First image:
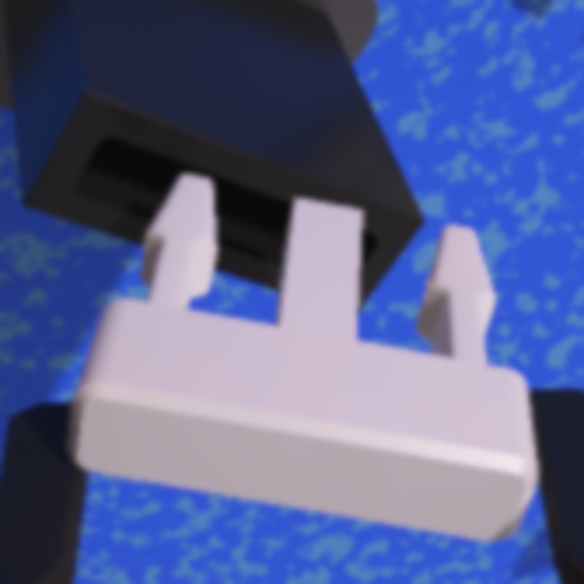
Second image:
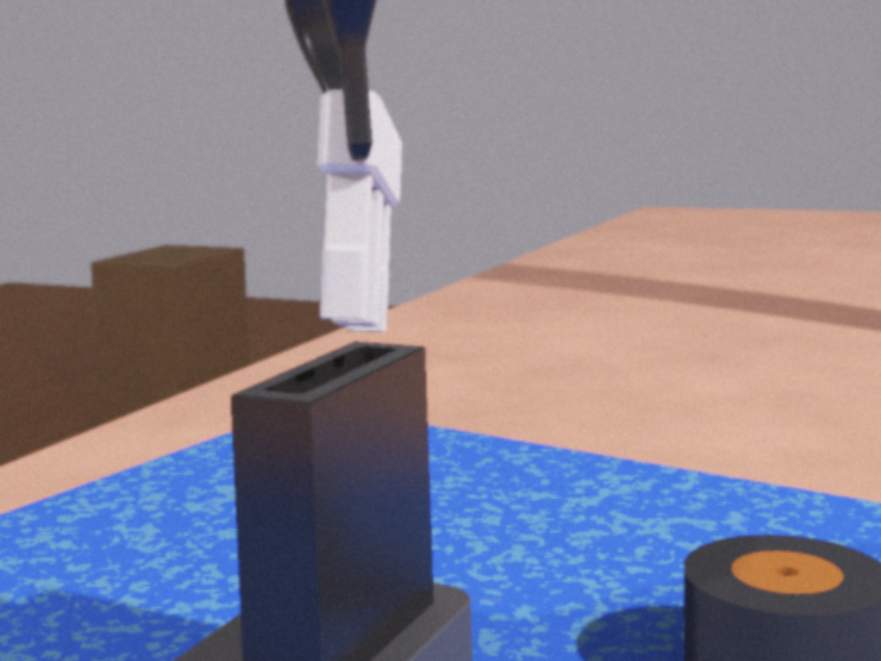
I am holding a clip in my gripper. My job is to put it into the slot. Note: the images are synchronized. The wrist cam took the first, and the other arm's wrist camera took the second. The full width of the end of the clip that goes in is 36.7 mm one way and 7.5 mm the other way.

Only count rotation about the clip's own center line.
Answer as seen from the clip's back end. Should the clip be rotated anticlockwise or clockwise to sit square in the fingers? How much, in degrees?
Anticlockwise, 12°
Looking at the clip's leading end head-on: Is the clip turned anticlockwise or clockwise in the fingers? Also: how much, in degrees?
Anticlockwise, 12°
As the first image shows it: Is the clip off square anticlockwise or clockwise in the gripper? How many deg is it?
Clockwise, 12°
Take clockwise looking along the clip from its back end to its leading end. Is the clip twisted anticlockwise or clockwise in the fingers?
Clockwise
